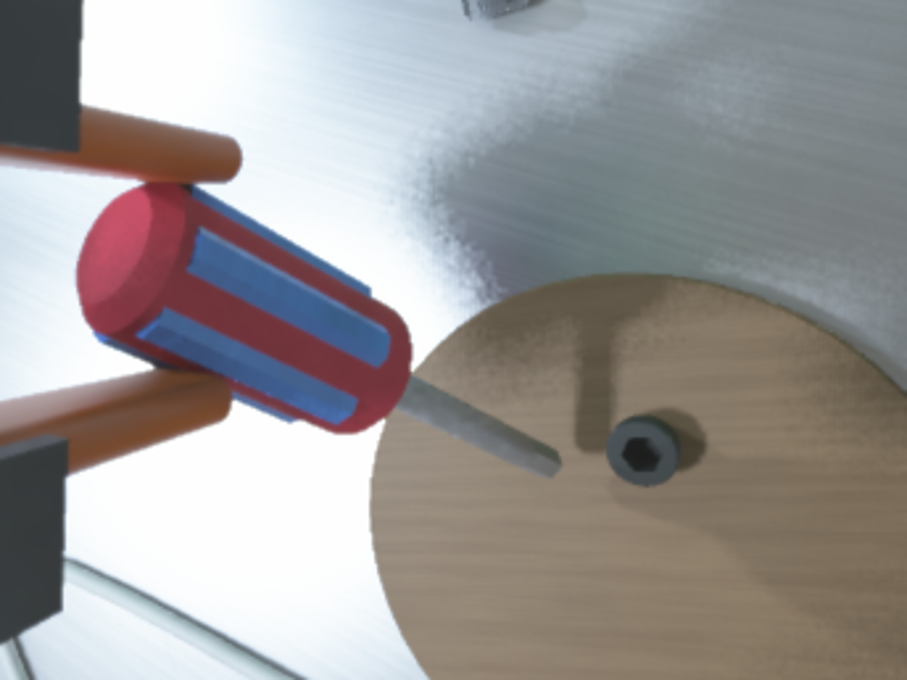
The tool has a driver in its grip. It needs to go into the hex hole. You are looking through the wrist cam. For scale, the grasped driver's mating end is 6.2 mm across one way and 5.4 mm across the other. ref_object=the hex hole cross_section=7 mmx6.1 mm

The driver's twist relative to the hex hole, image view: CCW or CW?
CW
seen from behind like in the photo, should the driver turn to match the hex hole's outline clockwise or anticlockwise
anticlockwise
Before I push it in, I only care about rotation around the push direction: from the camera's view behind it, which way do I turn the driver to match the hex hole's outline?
Counterclockwise
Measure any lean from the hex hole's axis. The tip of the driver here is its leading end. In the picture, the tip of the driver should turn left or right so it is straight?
left
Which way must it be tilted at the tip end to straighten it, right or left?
left
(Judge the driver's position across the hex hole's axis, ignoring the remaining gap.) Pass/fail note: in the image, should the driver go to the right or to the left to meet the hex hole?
To the right
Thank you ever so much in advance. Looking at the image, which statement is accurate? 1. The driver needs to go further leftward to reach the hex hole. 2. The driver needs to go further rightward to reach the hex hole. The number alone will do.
2
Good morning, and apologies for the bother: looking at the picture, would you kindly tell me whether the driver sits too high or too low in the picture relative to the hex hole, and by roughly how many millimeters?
Too low, by 2.9 mm
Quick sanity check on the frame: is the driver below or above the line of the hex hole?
Below
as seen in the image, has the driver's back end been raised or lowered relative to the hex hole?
it's been raised.
